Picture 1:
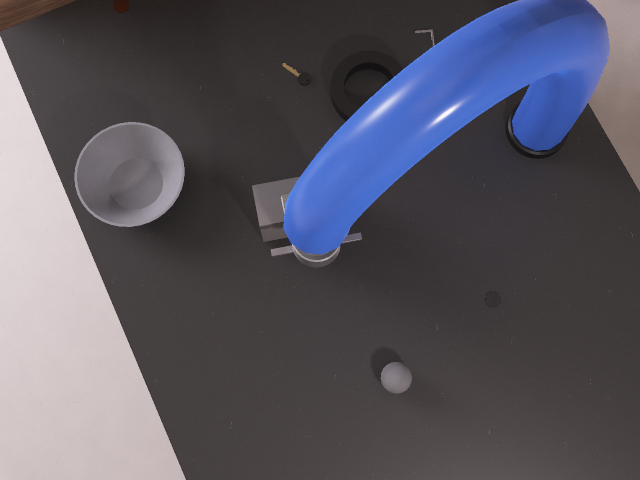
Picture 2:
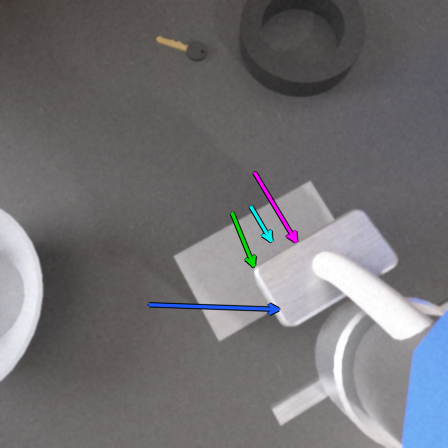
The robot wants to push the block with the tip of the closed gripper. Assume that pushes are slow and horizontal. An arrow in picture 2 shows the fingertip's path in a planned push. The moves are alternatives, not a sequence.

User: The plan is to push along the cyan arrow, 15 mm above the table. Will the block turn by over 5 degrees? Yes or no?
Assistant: Yes

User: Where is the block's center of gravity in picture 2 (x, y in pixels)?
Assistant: [259, 263]

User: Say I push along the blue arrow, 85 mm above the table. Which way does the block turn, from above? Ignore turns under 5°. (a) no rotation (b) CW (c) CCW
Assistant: c
